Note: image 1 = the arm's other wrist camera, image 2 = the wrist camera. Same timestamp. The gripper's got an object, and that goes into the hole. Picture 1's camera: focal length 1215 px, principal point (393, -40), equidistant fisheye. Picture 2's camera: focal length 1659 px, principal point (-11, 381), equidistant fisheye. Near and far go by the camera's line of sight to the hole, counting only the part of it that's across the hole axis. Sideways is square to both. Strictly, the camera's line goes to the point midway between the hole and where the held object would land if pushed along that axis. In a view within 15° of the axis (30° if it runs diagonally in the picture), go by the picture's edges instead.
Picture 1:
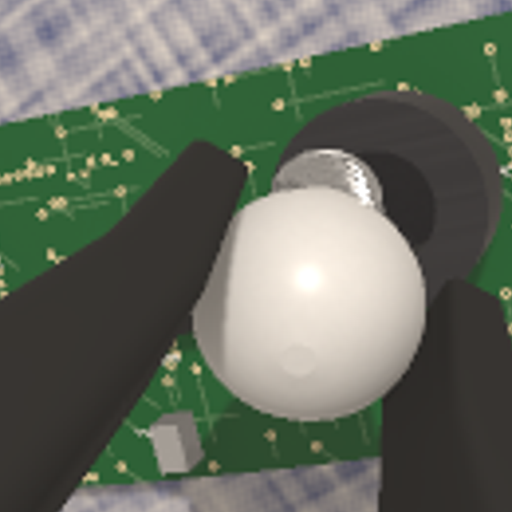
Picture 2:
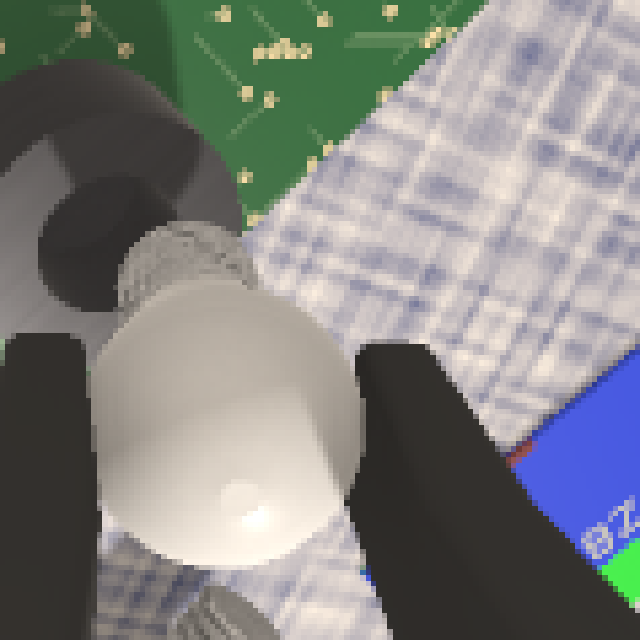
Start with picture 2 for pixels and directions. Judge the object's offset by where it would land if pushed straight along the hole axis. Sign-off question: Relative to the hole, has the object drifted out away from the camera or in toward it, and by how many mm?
Out away from the camera, 3 mm

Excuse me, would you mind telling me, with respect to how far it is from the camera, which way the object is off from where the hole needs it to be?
Too far from the camera

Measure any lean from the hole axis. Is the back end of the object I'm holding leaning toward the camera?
Yes.

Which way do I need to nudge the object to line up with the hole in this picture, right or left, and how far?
Left, 3 mm

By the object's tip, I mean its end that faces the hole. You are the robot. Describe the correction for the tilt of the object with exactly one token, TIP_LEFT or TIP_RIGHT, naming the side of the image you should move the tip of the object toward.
TIP_LEFT

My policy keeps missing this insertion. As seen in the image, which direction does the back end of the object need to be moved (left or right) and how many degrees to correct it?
Right, 9.8 degrees
